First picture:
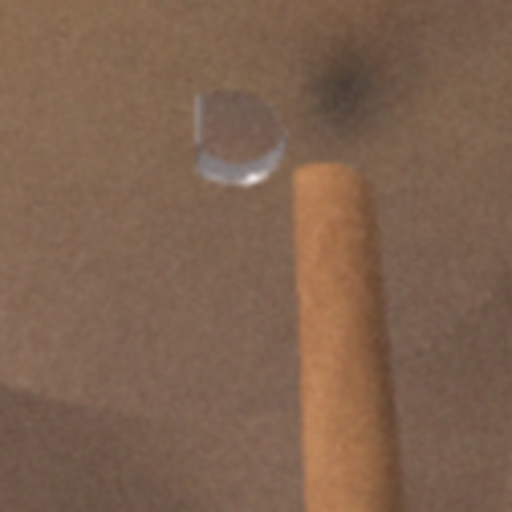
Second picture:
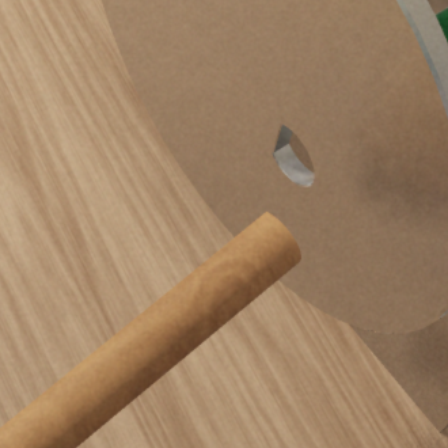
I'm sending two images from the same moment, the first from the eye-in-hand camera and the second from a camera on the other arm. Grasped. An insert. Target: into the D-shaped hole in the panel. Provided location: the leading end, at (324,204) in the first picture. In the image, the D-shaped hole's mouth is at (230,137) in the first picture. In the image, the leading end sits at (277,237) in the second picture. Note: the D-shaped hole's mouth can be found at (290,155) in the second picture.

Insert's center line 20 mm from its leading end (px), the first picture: (334,370)
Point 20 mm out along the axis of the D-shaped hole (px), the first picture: (206,272)
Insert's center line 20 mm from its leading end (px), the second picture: (163,330)
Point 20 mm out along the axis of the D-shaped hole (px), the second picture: (171,229)
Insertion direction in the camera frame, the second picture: [0.82, -0.51, 0.26]
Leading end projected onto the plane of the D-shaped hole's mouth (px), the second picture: (332,201)
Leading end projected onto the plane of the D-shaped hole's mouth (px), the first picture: (330,143)
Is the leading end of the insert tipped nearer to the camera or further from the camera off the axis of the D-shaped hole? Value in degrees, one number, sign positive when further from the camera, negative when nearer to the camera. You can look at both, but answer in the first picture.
-3
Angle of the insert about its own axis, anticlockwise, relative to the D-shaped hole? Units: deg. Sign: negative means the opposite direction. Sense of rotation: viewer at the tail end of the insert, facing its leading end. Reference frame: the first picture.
4
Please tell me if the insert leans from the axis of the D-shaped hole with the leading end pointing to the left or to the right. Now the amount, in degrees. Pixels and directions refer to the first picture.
Left, 6 degrees
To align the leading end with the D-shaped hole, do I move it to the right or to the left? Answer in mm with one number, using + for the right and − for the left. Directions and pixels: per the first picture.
-8.9
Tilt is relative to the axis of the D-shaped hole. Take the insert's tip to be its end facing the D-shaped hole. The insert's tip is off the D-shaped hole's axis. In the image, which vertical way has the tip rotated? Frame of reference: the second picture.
Up
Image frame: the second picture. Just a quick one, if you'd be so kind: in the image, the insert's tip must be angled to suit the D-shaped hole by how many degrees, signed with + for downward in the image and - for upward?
+6°
